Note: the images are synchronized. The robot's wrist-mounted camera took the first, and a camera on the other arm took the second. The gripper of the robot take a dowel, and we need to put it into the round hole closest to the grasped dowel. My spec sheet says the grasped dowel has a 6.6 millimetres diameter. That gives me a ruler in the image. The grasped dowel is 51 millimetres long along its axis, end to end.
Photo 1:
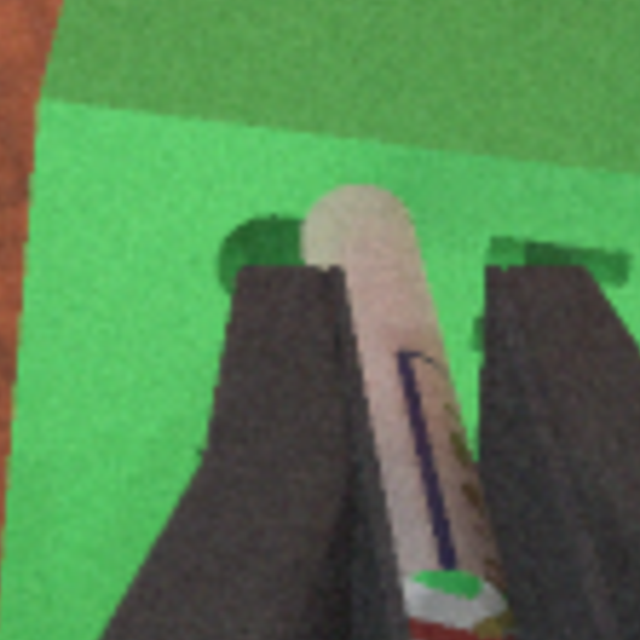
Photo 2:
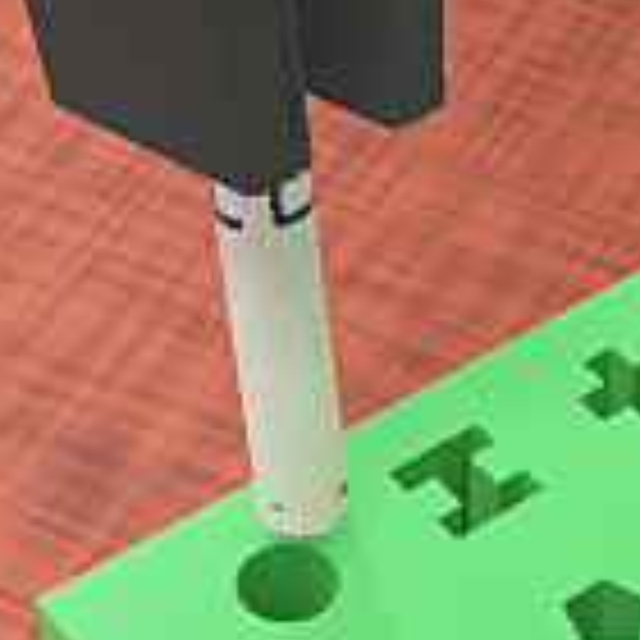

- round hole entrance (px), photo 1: x=277, y=267
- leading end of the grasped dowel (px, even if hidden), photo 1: x=357, y=233
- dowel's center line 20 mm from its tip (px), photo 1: x=384, y=365
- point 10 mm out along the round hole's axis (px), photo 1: x=267, y=364
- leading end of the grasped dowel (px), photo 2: x=305, y=517
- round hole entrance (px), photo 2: x=287, y=582
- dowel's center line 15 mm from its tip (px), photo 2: x=282, y=342
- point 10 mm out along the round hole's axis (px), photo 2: x=282, y=489
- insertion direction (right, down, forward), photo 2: [-0.06, 0.64, 0.76]
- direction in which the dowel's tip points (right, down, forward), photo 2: [0.03, 0.80, 0.60]
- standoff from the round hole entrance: 0.8 mm
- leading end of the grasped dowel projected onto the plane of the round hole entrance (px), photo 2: x=306, y=524
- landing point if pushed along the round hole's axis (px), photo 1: x=357, y=225
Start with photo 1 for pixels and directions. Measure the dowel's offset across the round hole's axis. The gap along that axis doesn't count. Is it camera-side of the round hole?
Yes.
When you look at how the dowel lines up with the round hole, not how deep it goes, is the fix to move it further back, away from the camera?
Yes
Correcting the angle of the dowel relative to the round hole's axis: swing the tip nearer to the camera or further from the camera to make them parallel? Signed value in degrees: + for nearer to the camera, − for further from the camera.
13
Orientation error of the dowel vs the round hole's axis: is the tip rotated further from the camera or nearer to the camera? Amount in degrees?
13° further
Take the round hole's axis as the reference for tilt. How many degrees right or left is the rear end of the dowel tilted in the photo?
5° right.
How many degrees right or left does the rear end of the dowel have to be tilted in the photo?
5° left.
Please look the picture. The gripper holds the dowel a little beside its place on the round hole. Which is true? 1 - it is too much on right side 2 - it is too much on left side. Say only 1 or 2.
1
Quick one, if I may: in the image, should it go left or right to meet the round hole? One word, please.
left
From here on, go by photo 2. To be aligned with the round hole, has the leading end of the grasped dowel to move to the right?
no
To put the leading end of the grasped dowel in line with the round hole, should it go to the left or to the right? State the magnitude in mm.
1.6 mm left
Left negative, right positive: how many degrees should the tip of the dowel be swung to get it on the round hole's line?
-4°
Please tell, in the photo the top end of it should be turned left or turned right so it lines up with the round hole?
right
